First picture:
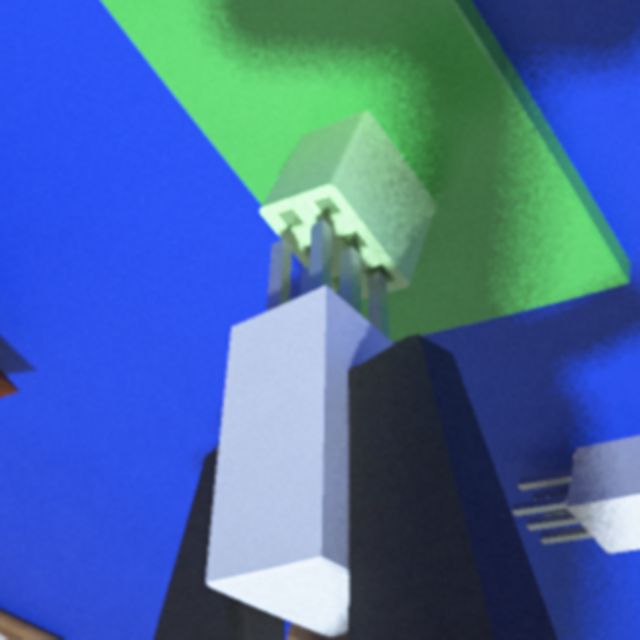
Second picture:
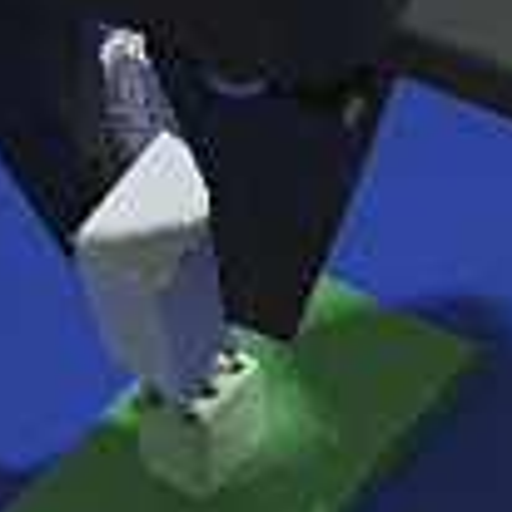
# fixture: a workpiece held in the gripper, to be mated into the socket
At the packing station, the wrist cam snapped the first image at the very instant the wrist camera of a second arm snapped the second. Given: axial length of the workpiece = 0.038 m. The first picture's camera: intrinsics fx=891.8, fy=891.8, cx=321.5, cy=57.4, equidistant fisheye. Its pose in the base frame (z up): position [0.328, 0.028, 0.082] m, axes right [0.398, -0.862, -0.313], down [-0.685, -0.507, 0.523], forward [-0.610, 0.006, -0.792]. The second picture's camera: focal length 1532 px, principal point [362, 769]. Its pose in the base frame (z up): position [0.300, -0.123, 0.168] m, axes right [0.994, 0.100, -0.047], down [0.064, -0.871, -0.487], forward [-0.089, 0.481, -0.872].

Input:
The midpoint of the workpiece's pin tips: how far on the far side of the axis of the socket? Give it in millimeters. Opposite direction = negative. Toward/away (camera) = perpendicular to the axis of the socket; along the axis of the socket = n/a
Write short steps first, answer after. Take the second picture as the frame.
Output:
The second picture: leading end at [191, 372], socket at [194, 382]
The first picture: leading end at [330, 262], socket at [334, 248]
Let g be the gap along the axis, d the offset away from the second picture's camera, and s the offset to the right in the second picture
s ≈ -0.1 mm
In the second picture it looks 1.3 mm out along the axis: 0.7 g + 0.72 d = 1.3
In the first picture it looks 0.2 mm across the axis (right is positive): -0.99 d - 0.15 s = 0.2
Solving: g = 2.0 mm, d = -0.2 mm
Final answer: -0.2

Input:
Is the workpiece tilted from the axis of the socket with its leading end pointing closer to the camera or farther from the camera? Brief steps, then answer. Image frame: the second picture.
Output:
If it were straight, the workpiece would be seen about 45° from end-on
It's seen about 27° from end-on
Its back end leans 45 - 27 = 18° closer to the camera, so its leading end points farther from the camera
Final answer: Farther

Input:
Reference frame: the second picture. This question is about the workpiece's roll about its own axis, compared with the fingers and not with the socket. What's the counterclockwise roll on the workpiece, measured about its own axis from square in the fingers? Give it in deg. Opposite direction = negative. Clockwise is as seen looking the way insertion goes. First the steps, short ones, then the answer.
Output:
Across its leading end, its midline runs from [165, 406] to [217, 339]
Square in the fingers, that would run from [173, 410] to [210, 335]
So it's rolled about 11° clockwise
Final answer: -11
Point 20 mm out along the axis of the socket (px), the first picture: [269, 391]
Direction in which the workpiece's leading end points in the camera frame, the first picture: [0.02, -0.58, 0.81]
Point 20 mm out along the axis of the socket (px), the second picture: [171, 265]
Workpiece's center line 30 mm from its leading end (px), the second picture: [166, 248]
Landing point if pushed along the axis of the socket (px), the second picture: [193, 383]
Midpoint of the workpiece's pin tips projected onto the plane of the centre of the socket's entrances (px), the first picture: [336, 249]
